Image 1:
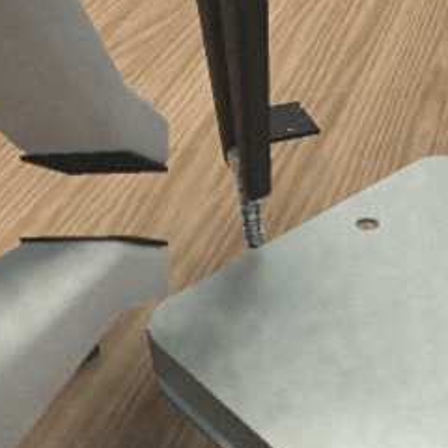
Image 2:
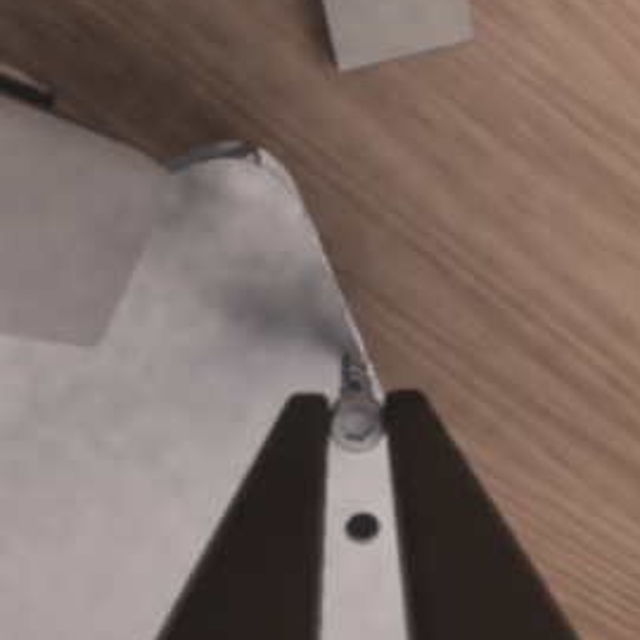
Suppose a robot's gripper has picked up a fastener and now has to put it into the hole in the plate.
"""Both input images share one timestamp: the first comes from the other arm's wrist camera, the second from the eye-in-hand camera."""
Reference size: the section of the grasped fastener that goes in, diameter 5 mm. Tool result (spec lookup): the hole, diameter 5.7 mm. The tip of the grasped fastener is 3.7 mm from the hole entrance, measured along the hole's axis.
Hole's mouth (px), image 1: [367, 223]
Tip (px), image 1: [254, 243]
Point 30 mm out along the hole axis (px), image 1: [372, 124]
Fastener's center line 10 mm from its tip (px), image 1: [250, 213]
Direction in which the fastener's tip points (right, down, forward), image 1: [0.09, 0.71, 0.70]
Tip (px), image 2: [355, 363]
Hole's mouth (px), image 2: [362, 528]
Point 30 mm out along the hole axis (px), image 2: [381, 628]
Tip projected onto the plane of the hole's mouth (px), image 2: [353, 355]
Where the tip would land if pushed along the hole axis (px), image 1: [254, 254]
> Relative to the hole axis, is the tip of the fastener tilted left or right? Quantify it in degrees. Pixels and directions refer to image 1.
Right, 1°
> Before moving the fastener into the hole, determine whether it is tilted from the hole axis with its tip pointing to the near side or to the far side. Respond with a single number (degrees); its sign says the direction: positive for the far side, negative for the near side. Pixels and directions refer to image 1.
5
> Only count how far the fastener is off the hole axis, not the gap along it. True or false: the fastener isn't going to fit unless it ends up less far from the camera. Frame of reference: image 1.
False
